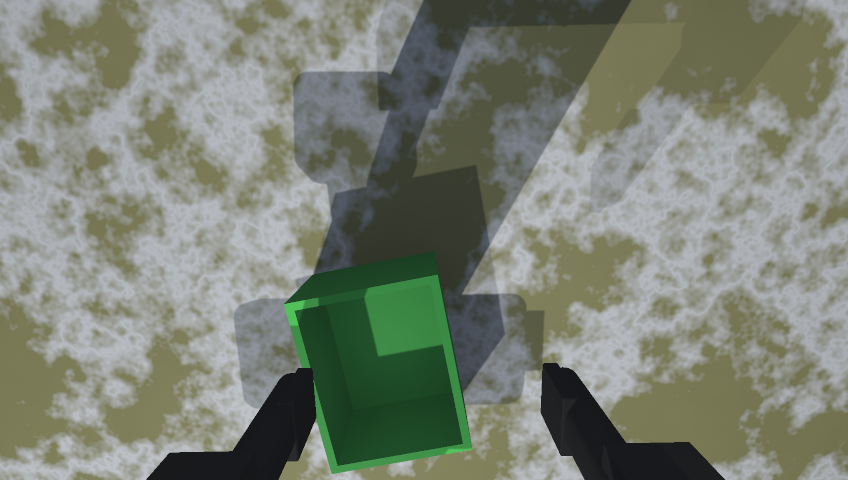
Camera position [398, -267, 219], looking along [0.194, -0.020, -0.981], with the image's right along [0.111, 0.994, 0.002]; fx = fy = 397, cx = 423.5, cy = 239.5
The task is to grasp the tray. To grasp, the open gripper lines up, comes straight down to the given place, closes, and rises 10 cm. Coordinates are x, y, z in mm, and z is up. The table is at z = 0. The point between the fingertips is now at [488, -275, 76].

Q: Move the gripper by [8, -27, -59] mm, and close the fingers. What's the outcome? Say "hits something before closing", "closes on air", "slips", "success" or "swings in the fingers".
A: success

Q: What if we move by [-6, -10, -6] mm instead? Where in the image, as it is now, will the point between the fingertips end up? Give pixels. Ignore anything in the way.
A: [401, 370]

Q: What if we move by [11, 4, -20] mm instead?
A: [439, 386]
